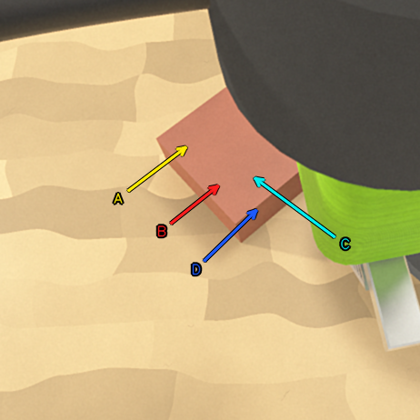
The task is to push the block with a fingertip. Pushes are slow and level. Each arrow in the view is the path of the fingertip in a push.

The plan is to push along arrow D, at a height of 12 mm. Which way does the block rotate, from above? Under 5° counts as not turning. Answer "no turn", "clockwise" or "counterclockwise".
counterclockwise
